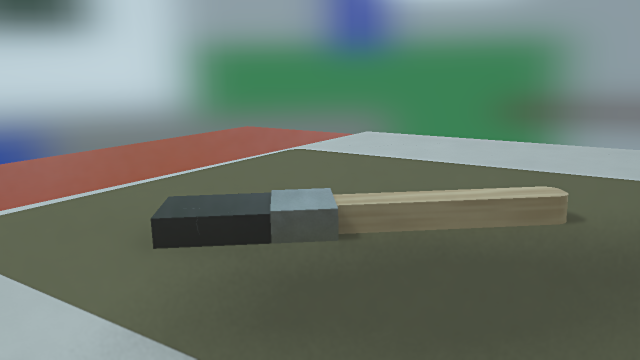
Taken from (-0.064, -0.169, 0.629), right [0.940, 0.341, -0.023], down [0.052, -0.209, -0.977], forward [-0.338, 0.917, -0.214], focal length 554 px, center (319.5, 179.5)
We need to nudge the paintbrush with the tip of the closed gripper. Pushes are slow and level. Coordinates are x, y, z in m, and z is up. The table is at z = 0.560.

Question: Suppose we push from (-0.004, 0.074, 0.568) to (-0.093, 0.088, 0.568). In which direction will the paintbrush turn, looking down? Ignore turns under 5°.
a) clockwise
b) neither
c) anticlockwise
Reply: c
